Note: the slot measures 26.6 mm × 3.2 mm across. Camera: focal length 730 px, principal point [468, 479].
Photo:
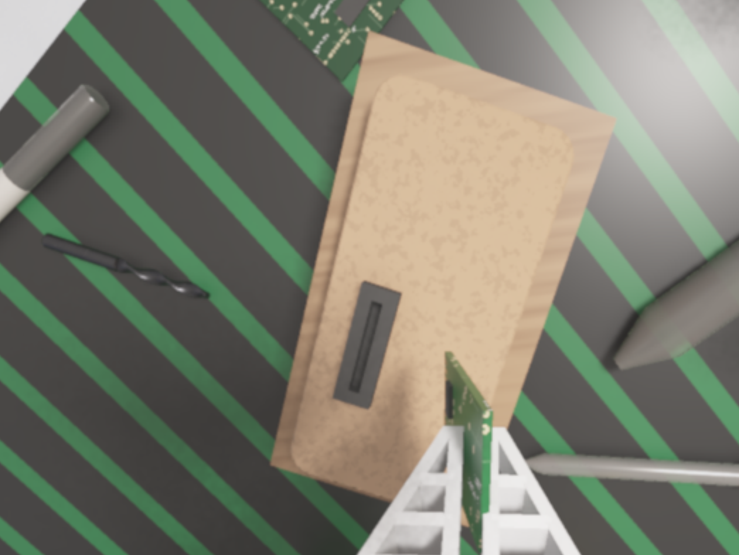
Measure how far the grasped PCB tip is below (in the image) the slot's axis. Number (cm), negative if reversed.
0.49

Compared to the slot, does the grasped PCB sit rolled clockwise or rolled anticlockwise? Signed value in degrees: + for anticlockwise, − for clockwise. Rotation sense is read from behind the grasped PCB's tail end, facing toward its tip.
16.3

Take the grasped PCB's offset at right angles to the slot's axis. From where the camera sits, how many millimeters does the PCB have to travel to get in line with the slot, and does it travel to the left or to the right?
26.5 mm, to the left

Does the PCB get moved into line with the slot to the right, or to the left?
left

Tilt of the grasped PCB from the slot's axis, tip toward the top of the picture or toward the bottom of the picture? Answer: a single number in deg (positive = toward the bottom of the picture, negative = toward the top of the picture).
1.3

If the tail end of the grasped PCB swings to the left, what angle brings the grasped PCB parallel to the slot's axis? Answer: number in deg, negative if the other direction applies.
11.7

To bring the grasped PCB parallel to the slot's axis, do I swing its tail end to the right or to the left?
Left
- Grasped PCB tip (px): [447, 405]
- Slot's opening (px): [365, 348]
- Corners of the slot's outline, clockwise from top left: [371, 300], [382, 304], [358, 393], [348, 390]
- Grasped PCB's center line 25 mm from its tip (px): [462, 436]
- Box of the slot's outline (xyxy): [348, 300, 382, 393]
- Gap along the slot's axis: 3.97 cm
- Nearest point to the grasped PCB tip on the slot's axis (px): [332, 382]
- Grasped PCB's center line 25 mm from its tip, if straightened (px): [437, 439]
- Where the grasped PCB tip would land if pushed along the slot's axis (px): [459, 366]
